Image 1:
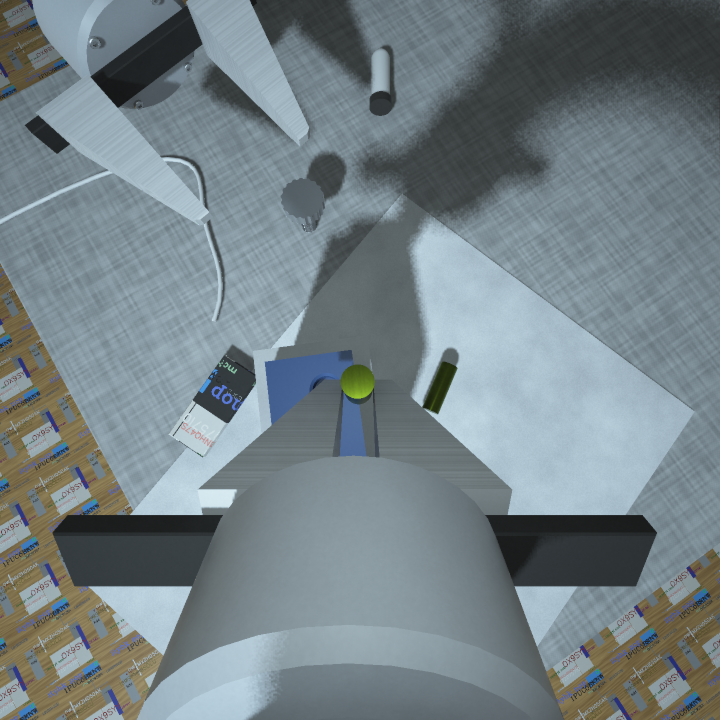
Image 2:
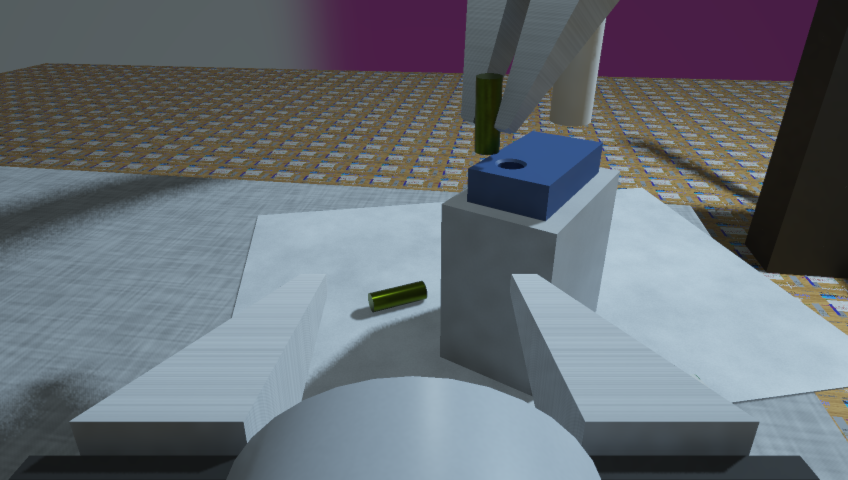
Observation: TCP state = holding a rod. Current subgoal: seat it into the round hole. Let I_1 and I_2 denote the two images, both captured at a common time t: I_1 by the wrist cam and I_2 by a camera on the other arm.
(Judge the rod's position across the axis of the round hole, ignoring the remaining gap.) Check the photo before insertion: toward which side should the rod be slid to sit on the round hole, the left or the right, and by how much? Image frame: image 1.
The left, 14.5 mm
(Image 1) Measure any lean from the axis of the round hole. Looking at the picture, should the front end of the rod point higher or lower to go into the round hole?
higher
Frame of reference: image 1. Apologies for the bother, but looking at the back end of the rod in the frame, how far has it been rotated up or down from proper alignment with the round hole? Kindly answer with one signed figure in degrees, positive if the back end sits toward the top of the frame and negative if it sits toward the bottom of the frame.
+2°
